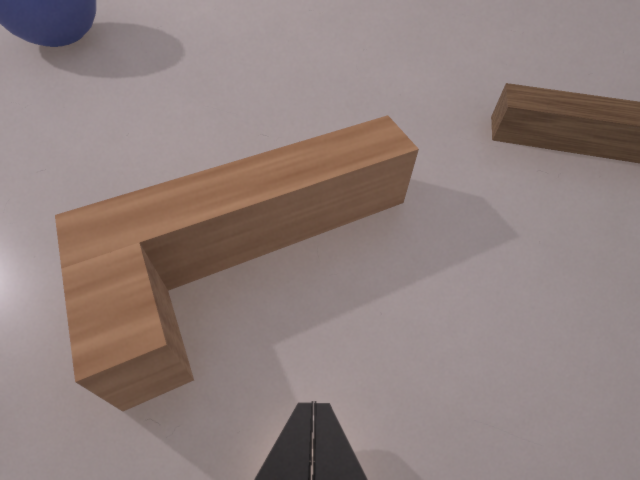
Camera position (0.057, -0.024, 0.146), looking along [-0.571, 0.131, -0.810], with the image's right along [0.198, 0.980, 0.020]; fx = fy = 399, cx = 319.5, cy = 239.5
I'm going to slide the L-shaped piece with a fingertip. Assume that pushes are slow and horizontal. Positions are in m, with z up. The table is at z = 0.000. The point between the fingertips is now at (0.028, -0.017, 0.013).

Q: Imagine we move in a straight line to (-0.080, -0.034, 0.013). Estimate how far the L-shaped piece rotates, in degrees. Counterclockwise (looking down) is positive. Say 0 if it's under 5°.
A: 17

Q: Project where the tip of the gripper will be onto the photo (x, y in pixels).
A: (233, 176)

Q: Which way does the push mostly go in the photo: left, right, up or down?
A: up

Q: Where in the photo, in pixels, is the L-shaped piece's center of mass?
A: (232, 230)

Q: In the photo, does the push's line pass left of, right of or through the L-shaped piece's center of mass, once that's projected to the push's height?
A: Right of it

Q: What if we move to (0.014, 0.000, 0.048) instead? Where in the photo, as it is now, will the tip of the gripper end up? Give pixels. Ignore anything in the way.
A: (368, 315)
